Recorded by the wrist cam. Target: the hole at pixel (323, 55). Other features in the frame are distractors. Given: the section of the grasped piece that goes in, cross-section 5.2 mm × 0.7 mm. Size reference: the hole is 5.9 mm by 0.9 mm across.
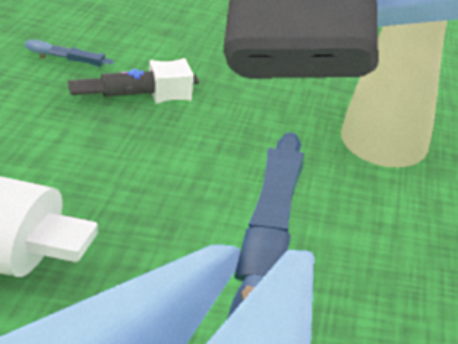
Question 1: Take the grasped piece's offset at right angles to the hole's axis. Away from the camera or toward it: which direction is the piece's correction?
Toward the camera.
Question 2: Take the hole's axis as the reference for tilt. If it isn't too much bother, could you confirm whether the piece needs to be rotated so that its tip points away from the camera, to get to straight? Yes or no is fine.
No
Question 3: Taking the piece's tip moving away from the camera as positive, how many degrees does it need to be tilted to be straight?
-6°
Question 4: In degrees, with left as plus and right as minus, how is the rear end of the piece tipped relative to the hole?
+8°
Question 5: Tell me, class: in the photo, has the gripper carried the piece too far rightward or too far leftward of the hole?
It has carried it too far leftward.
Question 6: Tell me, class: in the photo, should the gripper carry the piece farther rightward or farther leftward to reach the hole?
It should carry it farther rightward.
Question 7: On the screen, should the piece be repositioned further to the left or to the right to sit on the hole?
It should be repositioned further to the right.
